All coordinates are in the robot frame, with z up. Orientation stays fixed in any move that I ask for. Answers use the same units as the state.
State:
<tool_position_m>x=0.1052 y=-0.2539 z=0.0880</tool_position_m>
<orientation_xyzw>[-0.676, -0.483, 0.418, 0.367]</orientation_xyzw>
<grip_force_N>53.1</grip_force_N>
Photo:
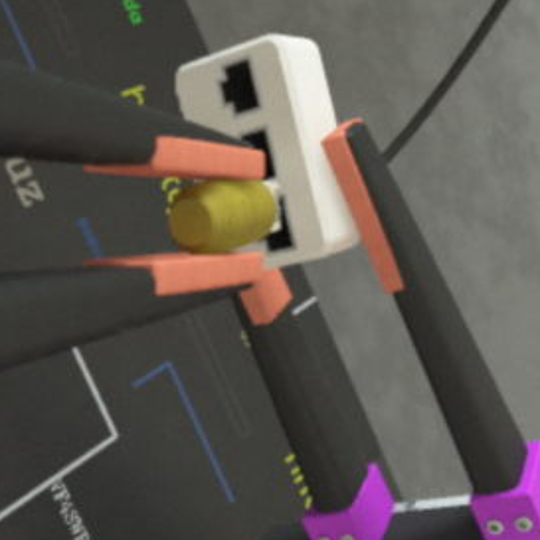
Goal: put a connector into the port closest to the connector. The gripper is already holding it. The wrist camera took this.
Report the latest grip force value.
53.1 N
